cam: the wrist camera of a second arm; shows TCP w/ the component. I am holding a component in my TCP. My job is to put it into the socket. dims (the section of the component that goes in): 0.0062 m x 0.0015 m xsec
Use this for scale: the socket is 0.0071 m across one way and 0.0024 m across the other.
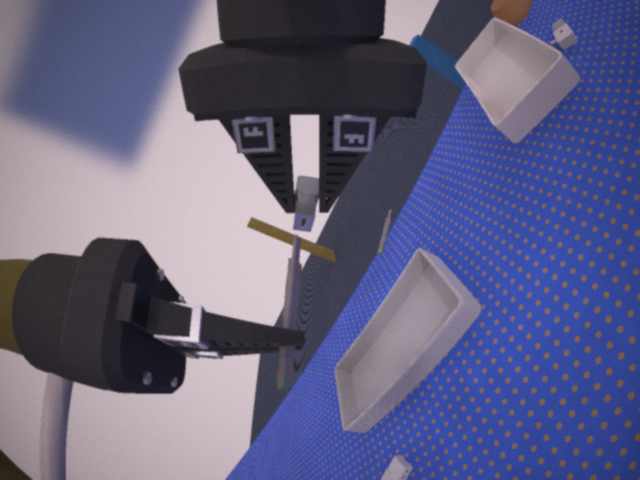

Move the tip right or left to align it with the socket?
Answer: right
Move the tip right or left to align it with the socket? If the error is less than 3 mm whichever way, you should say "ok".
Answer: ok
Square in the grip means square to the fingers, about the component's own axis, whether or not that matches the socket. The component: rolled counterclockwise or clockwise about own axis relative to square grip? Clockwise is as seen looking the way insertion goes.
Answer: counterclockwise
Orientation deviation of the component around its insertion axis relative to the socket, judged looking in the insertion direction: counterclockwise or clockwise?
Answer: counterclockwise
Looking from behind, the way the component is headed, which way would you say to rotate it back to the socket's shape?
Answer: Clockwise.
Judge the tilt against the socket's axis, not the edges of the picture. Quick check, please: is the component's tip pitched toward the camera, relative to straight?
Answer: Yes
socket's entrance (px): (303, 223)
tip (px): (297, 237)
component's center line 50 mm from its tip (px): (287, 344)
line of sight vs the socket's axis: 55°
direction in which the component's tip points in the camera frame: [0.06, -0.92, 0.39]
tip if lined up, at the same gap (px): (302, 237)
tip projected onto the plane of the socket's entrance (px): (299, 222)
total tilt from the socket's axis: 8°
